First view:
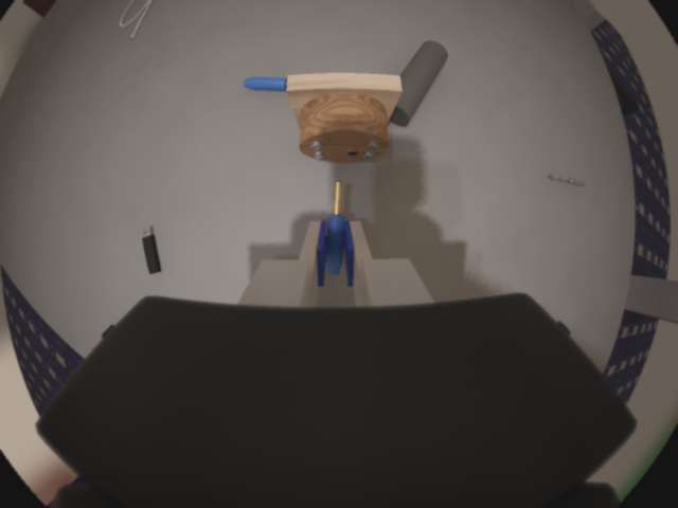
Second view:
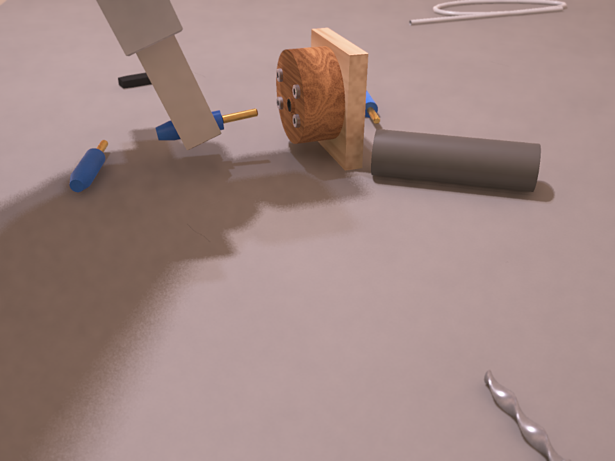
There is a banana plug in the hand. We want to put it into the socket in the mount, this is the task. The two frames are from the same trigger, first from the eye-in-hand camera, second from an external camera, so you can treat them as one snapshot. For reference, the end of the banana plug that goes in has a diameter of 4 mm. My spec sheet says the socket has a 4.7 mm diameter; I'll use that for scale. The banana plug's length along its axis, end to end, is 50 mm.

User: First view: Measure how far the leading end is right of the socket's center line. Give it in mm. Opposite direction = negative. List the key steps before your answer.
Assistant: Leading end at (338, 181), socket at (353, 153)
Gap along the axis ≈ 14.0 mm
Pushed straight in, it lands at (337, 156)
Its miss has a component of 15.1 px left
Scale that way ≈ 1.89 px/mm
Offset = 15.1 / 1.89 = 8.0 mm
So: -8.0
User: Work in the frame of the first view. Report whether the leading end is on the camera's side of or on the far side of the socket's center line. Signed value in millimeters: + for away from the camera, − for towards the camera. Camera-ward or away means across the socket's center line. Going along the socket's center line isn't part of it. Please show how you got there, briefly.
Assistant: The first view: leading end at (338, 181), socket at (353, 153)
The second view: leading end at (257, 112), socket at (289, 105)
Let g be the gap along the axis, d the offset away from the first view's camera, and s the offset to the right in the first view
s ≈ -8.0 mm
In the first view it looks 14.5 mm out along the axis: 0.94 g + 0.33 d + 0.01 s = 14.5
In the second view it looks 1.6 mm across the axis (down is positive): 0.95 d + 0.3 s = 1.6
Solving: g = 14.0 mm, d = 4.2 mm
So: 4.2
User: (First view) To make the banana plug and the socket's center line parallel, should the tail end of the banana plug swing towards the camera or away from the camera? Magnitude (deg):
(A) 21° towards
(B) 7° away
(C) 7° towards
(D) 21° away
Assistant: C
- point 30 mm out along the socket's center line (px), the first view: (354, 210)
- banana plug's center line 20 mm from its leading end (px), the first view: (336, 218)
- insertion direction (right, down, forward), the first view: [-0.01, -1.00, 0.00]
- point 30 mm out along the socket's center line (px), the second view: (228, 111)
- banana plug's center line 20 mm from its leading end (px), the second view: (217, 120)
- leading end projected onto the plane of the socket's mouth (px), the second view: (284, 109)
